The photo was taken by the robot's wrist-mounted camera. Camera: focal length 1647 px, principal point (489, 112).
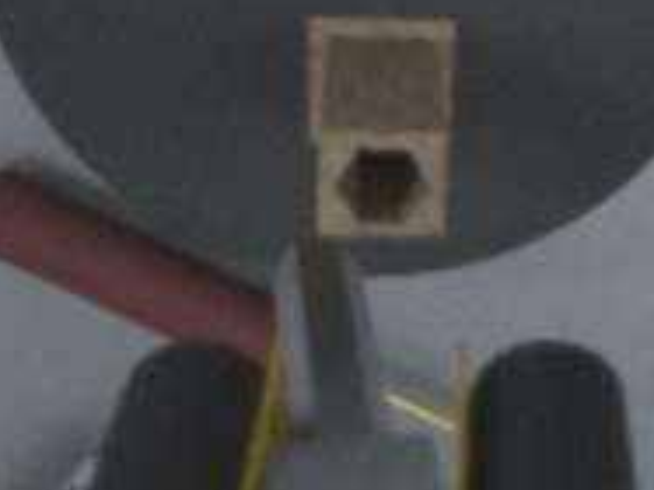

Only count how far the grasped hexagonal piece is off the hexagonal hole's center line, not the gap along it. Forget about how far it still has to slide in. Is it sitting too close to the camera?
No
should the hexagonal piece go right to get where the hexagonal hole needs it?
yes
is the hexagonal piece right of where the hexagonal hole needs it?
no
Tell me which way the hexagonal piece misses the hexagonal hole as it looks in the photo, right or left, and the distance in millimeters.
Left, 6.1 millimeters
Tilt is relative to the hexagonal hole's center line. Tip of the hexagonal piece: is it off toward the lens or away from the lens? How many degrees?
Away from the lens, 3.3°
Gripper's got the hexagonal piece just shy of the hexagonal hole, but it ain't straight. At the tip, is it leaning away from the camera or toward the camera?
Away
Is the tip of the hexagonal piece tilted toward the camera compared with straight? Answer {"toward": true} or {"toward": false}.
{"toward": false}
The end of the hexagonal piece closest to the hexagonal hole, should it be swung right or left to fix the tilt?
It should be swung right.
